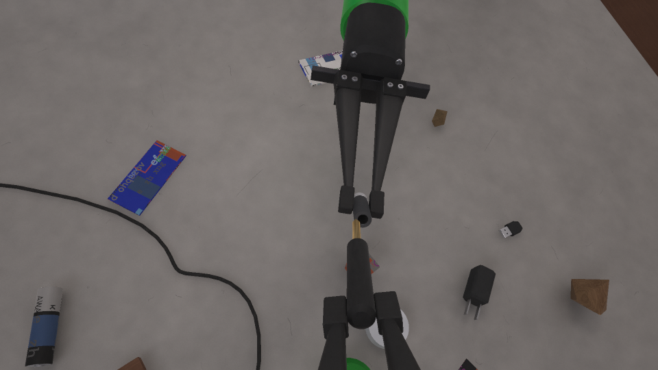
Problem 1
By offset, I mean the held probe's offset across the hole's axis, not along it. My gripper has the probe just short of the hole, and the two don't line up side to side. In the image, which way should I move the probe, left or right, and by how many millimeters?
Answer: Right, 4.1 mm

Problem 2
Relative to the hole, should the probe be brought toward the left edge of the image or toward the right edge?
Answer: It should be brought toward the right edge.

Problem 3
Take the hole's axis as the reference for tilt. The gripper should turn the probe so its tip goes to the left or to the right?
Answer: So the tip goes to the left.

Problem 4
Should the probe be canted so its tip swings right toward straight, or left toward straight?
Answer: Left

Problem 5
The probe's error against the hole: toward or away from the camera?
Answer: Toward

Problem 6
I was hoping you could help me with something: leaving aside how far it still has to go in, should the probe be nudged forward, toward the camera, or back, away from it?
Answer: back

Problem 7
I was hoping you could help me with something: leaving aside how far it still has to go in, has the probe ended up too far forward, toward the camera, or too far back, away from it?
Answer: forward

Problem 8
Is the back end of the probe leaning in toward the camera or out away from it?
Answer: toward

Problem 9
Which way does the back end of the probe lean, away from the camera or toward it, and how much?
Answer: Toward the camera, 3 degrees.
